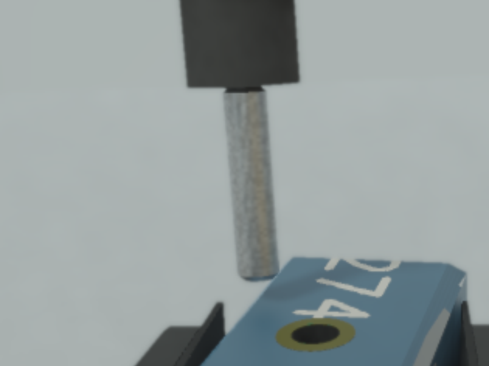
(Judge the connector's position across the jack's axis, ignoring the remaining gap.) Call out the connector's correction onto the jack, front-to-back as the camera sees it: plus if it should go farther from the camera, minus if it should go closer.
-9.2 mm

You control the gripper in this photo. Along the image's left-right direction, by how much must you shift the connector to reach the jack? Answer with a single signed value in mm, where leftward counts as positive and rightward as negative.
-4.7 mm

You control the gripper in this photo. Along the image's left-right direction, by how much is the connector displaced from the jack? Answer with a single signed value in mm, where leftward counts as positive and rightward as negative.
+4.7 mm

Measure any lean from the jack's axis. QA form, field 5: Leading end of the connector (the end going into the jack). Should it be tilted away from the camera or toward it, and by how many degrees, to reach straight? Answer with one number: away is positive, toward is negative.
10°

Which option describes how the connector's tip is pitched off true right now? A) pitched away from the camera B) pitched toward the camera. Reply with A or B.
B
